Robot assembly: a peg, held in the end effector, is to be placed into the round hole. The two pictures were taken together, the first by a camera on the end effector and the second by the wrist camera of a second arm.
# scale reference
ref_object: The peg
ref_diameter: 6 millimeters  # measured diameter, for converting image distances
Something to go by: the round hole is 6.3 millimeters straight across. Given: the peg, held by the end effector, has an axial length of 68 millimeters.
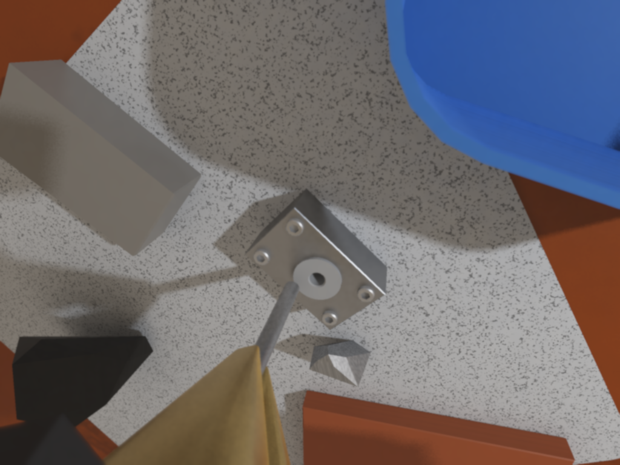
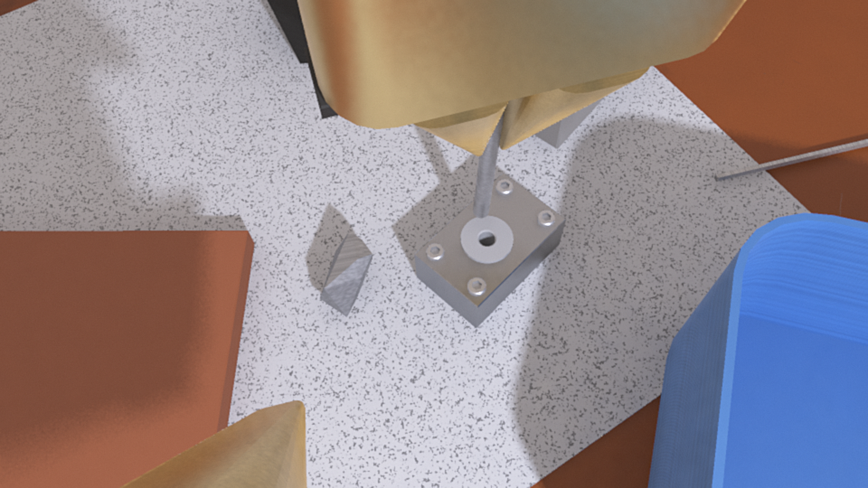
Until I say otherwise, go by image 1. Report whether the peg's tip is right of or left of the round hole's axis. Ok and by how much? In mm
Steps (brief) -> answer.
Tip at (292, 287), round hole at (316, 279)
Gap along the axis ≈ 3.8 mm
Pushed straight in, it lands at (294, 281)
Its miss has a component of 20.1 px left
Scale that way ≈ 2.47 px/mm
Offset = 20.1 / 2.47 = 8.1 mm
=> left, 8.1 mm

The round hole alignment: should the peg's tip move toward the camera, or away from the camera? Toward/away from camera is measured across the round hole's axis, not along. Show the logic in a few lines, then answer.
Image 1: tip at (292, 287), round hole at (316, 279)
Image 2: tip at (480, 211), round hole at (486, 238)
Let g be the gap along the axis, d the offset away from image 1's camera, and s the offset to the right in image 1
s ≈ -8.1 mm
In image 1 it looks 5.9 mm out along the axis: 0.6 g + 0.8 d + 0.04 s = 5.9
In image 2 it looks -3.1 mm across the axis (right is positive): -0.98 d - 0.21 s = -3.1
Solving: g = 3.8 mm, d = 4.9 mm
=> toward

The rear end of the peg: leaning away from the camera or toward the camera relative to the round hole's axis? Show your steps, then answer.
If it were straight, the peg would be seen about 39° from end-on
It's seen about 38° from end-on
Its rear end leans 39 - 38 = 1° toward the camera, so its tip points away from the camera
=> toward
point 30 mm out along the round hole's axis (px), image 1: (299, 331)
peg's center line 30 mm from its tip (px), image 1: (268, 338)
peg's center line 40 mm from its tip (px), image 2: (489, 147)
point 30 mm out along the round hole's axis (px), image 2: (490, 195)
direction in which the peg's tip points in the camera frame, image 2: [-0.01, 0.48, 0.88]
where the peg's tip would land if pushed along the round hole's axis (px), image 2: (480, 216)

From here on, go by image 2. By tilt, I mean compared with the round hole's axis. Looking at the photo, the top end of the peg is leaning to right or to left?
right
